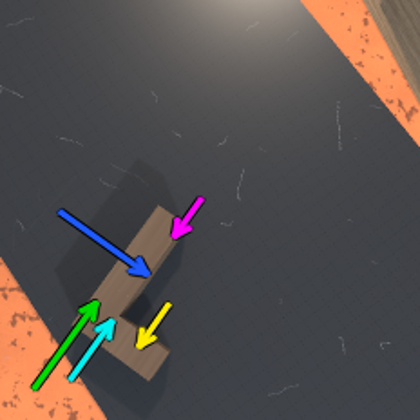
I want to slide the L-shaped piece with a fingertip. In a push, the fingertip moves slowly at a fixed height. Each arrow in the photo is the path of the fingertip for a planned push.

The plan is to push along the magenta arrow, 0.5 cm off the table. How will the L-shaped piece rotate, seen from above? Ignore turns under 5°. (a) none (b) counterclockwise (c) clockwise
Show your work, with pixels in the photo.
The push goes from (200, 199) to (174, 235).
In the photo, it goes mostly down.
The center of mass is at (132, 295).
The push's line passes through the center of mass.
Pushing down, through the center of mass, slides it with almost no turn.
Answer: a
